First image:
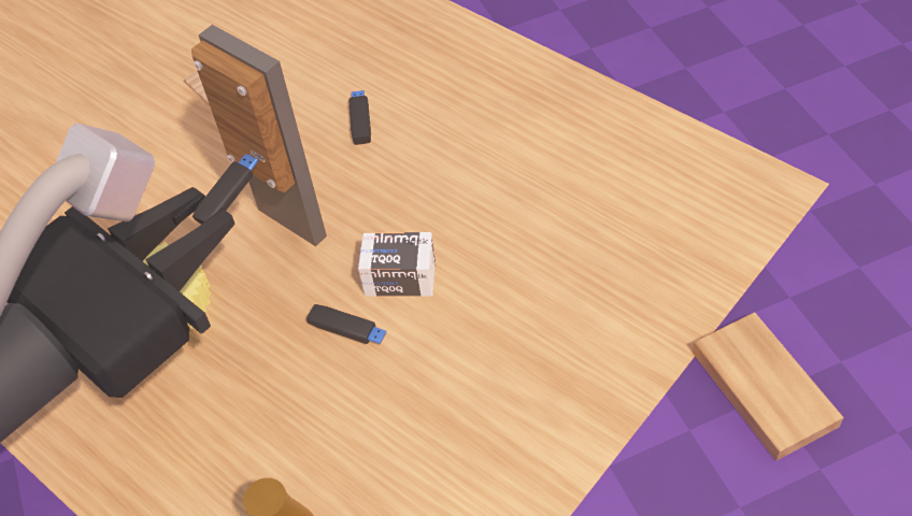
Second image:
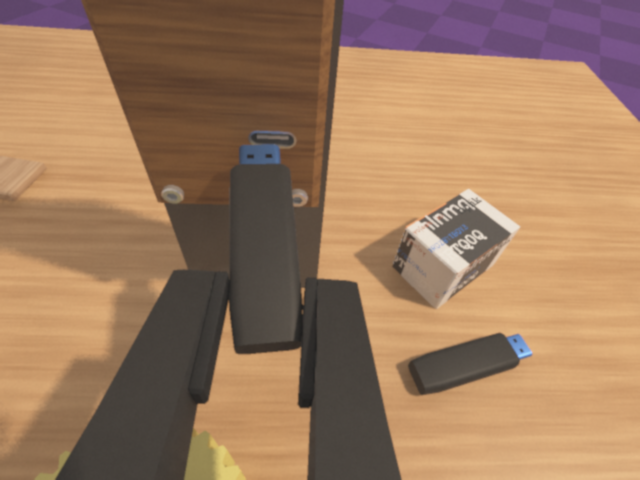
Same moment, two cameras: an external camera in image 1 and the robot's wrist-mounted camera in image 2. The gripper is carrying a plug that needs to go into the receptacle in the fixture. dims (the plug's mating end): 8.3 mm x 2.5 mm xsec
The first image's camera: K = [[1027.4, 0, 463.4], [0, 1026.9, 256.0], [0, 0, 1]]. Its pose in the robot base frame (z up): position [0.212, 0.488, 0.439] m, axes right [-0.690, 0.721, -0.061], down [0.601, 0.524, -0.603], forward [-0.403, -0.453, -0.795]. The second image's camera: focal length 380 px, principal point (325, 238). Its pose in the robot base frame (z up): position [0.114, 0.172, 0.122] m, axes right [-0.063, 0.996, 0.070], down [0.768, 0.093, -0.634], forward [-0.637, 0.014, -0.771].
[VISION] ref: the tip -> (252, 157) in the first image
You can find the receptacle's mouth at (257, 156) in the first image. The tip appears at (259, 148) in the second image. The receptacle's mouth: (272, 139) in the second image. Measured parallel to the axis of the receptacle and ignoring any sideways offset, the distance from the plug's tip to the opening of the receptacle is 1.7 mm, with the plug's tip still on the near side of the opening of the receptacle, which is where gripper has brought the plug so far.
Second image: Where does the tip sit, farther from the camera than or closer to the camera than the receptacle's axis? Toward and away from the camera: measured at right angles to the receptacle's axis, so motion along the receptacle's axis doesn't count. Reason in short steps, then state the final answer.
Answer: The second image: tip at (259, 148), receptacle at (272, 139)
The first image: tip at (252, 157), receptacle at (257, 156)
Let g be the gap along the axis, d the offset away from the second image's camera, and s the offset to the right in the second image
s ≈ -2.5 mm
In the second image it looks 2.0 mm out along the axis: 0.59 g + 0.8 d + 0.02 s = 2.0
In the first image it looks 2.5 mm out along the axis: 0.93 g + 0.32 d - 0.2 s = 2.5
Solving: g = 1.7 mm, d = 1.3 mm
Answer: farther
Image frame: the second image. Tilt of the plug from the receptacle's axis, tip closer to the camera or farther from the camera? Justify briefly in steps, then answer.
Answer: If it were straight, the plug would be seen about 38° from end-on
It's seen about 47° from end-on
Its rear end leans 47 - 38 = 9° farther from the camera, so its tip points closer to the camera
Answer: closer
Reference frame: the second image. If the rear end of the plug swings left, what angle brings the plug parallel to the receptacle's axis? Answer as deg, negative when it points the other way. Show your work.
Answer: Tip at (259, 148)
30 mm back along its center line: (265, 280)
If it were straight, that would be at (244, 265)
The difference has a component of 22.8 px right
At about 6.17 px/mm, that's 22.8 / 6.17 = 3.7 mm
Its rear end leans asin(3.7 / 30) = 7° that way, so its tip points left
Answer: 7
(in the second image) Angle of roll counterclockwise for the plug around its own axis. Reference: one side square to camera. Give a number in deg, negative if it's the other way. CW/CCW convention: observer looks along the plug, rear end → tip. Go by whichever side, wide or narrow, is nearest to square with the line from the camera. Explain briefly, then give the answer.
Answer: Across its tip, its midline runs from (239, 148) to (279, 147)
Square to the camera, that would run from (239, 148) to (279, 148)
So it's rolled about 0°
Answer: 0
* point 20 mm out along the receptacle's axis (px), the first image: (228, 181)
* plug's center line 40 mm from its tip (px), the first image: (202, 219)
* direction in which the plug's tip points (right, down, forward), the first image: [0.52, -0.78, 0.34]
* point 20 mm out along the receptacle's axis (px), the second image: (265, 208)
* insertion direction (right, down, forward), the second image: [-0.03, -0.77, 0.63]
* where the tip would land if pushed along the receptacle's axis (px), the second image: (260, 143)
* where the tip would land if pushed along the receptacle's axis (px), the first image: (254, 155)
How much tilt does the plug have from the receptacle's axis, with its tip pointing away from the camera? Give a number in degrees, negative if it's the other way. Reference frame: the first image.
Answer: -4
